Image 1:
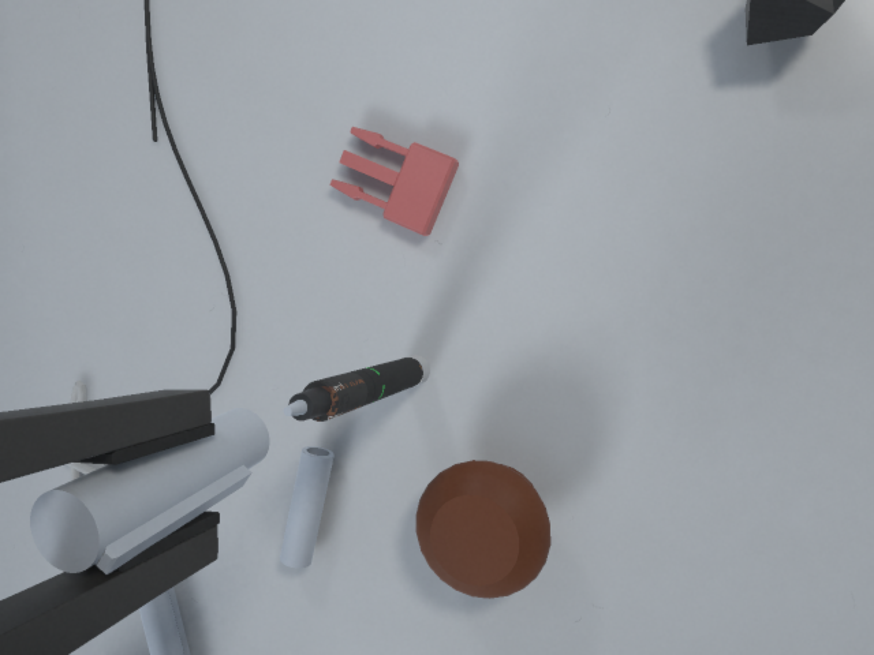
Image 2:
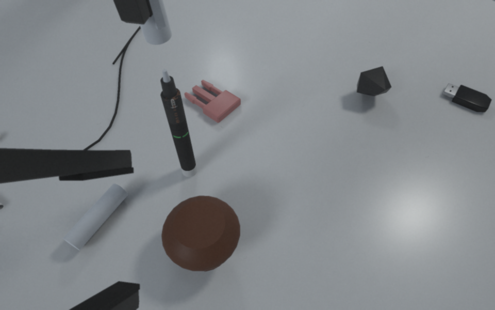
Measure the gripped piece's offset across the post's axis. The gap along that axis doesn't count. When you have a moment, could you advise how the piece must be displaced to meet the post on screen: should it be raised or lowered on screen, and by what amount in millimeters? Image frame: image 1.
Raised, 2.4 mm
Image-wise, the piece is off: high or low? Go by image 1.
Low
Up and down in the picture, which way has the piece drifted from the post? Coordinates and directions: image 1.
Down
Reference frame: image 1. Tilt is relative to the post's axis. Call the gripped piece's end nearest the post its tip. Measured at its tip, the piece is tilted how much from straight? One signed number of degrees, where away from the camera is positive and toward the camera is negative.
-2°
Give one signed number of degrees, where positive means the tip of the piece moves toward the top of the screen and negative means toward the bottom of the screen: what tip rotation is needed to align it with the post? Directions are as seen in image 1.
-5
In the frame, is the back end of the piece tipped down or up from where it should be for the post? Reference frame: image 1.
down
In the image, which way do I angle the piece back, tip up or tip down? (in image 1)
Tip down
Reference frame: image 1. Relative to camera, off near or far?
Near
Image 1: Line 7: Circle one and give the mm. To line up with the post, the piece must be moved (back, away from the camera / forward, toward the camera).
Back, away from the camera, 1.9 mm
